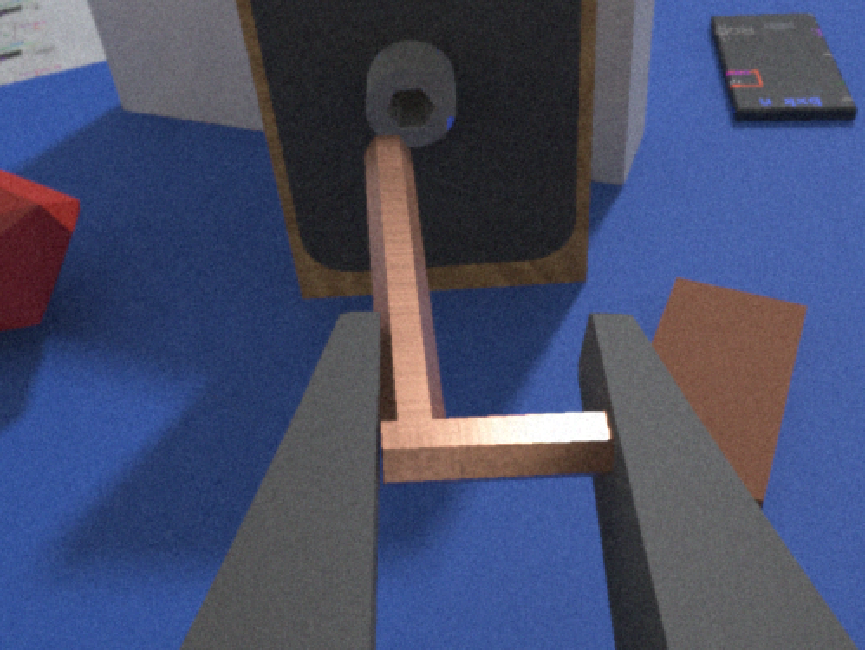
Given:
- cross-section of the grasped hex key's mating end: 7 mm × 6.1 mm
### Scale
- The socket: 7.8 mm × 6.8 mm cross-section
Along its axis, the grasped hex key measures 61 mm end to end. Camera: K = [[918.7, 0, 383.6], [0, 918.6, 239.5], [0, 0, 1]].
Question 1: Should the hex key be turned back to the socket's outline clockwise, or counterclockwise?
counterclockwise

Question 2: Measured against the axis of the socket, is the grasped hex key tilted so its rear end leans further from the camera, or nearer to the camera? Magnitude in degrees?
0 deg

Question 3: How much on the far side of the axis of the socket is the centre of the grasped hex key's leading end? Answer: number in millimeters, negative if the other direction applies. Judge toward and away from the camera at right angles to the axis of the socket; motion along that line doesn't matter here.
2.9

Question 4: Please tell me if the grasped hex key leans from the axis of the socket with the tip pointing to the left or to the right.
Left

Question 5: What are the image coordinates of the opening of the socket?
(410, 109)

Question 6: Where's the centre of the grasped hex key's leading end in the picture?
(387, 150)

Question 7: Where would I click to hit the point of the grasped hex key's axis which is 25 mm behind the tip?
(397, 255)

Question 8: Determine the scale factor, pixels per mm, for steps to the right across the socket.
6.4

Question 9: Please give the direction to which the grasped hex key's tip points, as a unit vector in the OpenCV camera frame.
[-0.05, -0.62, 0.78]

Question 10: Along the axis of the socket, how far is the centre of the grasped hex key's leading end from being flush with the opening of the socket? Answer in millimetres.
7.6 mm

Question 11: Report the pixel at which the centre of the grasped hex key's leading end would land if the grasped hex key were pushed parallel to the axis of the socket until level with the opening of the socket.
(388, 124)

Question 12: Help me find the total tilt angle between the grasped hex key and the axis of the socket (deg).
4

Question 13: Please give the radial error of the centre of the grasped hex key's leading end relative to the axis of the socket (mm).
4.5
